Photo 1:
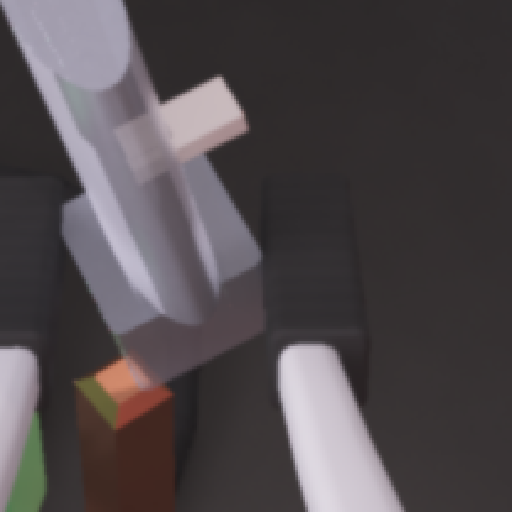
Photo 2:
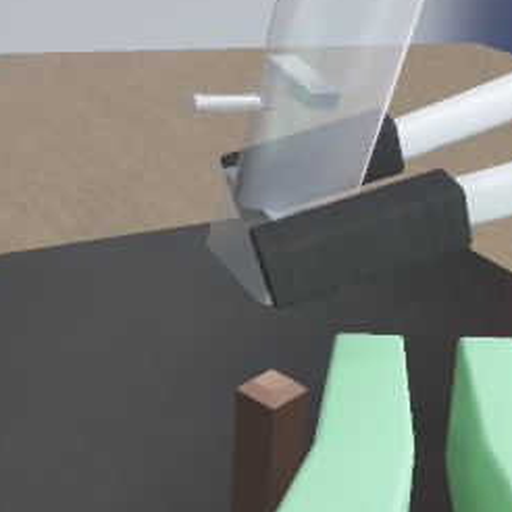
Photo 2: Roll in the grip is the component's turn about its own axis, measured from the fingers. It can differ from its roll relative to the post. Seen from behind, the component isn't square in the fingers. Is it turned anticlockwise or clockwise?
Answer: anticlockwise
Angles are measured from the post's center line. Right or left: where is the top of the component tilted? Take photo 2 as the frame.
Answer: right
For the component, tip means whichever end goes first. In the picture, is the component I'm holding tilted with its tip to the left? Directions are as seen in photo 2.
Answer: Yes
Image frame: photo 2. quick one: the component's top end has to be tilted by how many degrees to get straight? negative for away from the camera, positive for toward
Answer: -8.7°
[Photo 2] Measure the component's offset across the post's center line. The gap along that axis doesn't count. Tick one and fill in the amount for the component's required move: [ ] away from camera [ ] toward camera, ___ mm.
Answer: Toward camera, 6.5 mm
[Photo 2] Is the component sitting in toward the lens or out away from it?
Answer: out
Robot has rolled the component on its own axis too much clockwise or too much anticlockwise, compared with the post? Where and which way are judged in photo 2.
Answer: clockwise
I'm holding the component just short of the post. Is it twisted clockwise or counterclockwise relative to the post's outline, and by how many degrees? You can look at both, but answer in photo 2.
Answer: Clockwise, 12.3 degrees.
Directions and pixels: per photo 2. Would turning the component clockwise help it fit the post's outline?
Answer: No.
